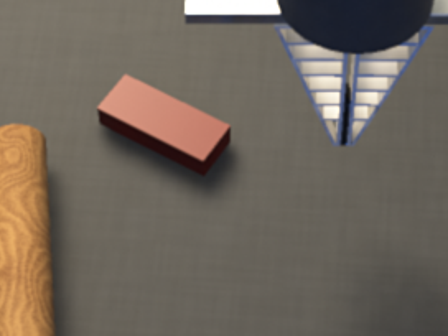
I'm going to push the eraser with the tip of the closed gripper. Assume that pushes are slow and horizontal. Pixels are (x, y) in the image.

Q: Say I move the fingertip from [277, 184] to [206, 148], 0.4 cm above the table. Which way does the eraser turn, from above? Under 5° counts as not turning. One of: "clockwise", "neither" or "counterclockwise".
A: neither
